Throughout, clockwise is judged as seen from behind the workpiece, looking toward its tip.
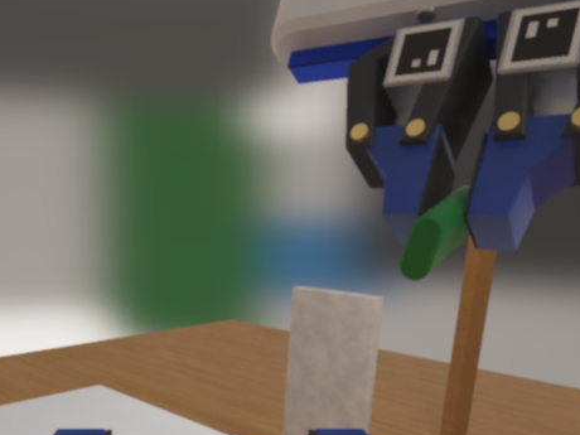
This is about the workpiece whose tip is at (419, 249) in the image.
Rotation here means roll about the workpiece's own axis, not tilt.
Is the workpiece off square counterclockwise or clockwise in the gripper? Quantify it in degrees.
counterclockwise, 18°
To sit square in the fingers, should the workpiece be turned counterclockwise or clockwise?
clockwise
